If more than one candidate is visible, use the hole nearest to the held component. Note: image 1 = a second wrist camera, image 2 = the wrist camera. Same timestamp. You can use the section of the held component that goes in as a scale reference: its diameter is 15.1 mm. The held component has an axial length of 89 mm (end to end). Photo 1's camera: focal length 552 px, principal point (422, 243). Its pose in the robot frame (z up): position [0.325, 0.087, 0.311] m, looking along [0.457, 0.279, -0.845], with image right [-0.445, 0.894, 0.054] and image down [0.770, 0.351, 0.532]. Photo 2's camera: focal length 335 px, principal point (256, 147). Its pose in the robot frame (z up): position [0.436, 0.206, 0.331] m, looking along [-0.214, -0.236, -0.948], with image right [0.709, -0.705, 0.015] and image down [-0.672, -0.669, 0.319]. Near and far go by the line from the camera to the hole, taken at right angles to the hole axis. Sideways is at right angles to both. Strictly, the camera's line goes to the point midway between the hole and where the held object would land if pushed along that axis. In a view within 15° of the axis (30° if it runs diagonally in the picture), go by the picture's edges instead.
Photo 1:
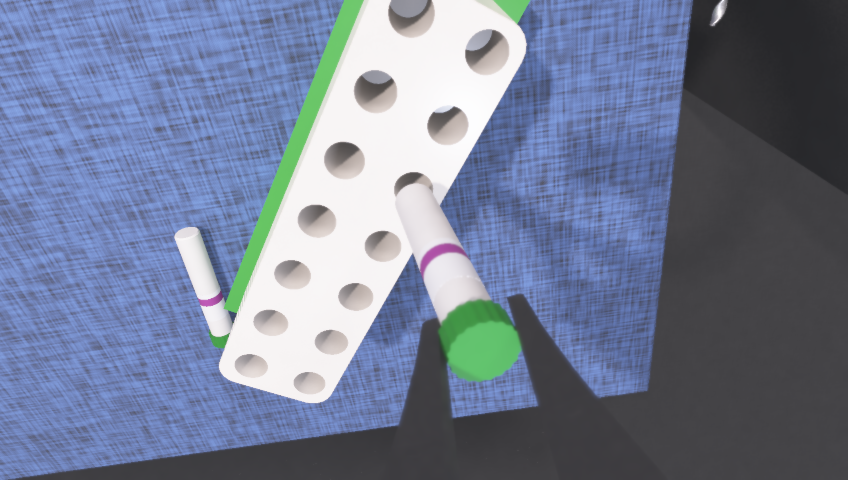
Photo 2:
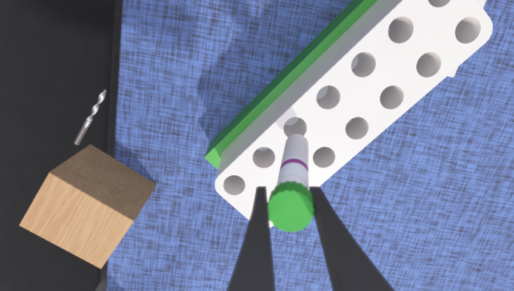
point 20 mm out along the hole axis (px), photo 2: (299, 136)
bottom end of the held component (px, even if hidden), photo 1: (414, 200)
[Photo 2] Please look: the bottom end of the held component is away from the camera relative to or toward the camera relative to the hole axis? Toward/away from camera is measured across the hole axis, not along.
away
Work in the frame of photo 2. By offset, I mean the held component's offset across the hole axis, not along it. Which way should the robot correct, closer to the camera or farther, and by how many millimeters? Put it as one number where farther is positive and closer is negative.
-4 mm
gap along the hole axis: 20 mm
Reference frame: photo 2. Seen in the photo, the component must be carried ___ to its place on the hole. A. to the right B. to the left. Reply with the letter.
A
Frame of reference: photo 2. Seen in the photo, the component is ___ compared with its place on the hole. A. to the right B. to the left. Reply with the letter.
B
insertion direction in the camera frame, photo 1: [-0.05, -0.53, 0.84]
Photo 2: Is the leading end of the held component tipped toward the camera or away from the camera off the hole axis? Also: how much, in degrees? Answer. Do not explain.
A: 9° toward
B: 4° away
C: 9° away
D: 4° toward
B
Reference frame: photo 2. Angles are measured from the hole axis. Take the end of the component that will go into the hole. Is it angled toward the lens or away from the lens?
Away from the lens
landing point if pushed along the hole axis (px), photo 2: (293, 135)
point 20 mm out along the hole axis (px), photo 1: (415, 213)
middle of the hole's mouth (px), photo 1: (413, 189)
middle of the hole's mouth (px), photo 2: (295, 128)
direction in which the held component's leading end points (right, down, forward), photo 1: [-0.21, -0.48, 0.85]
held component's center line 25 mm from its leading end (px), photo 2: (295, 157)
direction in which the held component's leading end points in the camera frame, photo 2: [0.15, -0.31, 0.94]
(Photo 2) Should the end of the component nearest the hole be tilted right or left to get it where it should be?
left
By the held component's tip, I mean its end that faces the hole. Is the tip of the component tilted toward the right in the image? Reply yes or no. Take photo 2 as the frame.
yes
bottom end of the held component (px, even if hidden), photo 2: (296, 144)
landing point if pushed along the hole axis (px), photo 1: (412, 177)
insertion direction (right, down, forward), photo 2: [-0.02, -0.32, 0.95]
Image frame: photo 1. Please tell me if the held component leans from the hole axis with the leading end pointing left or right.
left
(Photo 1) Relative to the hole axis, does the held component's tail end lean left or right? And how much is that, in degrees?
right, 9°
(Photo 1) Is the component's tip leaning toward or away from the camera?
It's leaning away from the camera.
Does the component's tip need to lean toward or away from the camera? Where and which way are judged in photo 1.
It needs to lean toward the camera.
